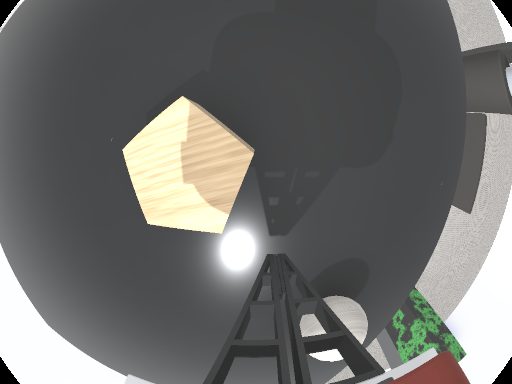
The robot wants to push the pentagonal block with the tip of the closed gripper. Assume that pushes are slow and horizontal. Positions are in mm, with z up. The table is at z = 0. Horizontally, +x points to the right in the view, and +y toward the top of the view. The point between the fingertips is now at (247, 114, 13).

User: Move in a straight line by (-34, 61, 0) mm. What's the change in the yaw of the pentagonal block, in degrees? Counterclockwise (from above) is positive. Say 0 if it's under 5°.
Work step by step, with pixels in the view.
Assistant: The push goes from (275, 257) to (205, 145).
In the view, it goes mostly up.
The center of mass is at (188, 168).
The push's line passes right of the center of mass.
Pushing up, right of the center of mass, turns it counterclockwise.
Answer: 25

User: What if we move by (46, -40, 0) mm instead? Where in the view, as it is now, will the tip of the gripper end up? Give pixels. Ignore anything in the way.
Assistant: (335, 297)

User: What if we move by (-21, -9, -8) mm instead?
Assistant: (239, 261)
